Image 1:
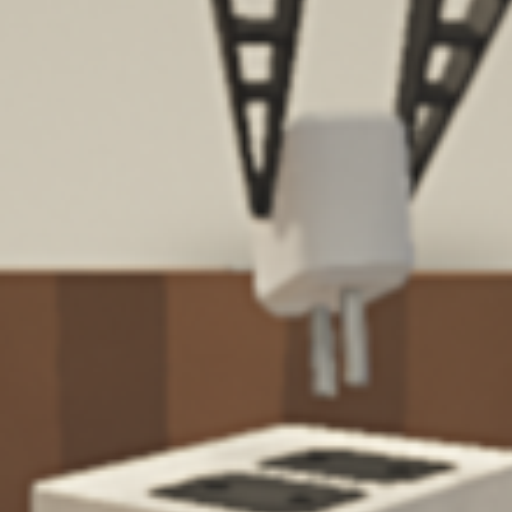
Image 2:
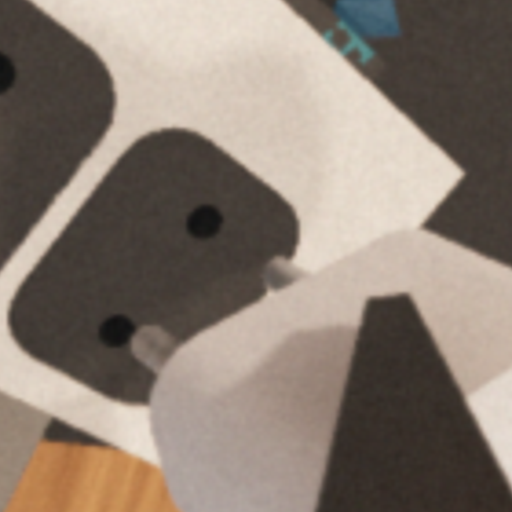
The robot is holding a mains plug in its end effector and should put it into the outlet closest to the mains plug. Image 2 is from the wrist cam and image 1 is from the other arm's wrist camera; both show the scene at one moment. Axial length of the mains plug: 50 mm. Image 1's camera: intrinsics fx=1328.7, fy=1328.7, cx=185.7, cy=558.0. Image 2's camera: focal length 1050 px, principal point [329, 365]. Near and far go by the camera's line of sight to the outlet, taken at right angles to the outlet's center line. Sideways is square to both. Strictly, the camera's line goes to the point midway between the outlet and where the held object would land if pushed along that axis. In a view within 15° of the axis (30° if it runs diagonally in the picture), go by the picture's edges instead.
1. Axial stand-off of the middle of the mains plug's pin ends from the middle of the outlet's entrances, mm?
15 mm
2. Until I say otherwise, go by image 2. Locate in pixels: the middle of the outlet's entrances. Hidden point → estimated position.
[159, 277]
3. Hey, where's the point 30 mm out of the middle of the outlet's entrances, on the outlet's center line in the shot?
[236, 395]
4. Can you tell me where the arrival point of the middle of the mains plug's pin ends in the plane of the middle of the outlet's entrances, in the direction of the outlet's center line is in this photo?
[176, 254]
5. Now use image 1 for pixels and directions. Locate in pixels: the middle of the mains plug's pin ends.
[340, 389]
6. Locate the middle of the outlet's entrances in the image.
[356, 464]
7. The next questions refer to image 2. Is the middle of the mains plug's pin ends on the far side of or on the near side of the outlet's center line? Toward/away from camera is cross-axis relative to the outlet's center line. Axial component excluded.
Near side
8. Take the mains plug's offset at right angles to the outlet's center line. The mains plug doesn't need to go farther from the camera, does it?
Yes, it does.
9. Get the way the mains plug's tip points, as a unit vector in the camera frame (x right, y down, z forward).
[-0.61, -0.39, 0.69]
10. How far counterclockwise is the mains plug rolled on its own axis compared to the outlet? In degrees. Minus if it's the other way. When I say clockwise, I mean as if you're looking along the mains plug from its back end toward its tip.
-37
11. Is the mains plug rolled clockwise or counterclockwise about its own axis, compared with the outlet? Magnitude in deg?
Clockwise, 37°
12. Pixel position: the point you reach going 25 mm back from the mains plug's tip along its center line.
[339, 389]
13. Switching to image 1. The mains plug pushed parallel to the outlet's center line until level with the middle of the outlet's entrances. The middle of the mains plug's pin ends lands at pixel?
[339, 462]
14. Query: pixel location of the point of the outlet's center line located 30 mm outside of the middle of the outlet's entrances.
[359, 312]
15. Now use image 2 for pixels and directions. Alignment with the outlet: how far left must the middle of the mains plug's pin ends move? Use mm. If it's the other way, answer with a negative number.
3
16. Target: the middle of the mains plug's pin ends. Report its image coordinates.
[211, 305]
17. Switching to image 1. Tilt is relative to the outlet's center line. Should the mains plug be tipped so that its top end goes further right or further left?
right
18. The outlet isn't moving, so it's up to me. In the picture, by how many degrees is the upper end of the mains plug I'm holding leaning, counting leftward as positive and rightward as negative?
5°
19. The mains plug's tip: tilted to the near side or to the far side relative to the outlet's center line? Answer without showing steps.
Near side
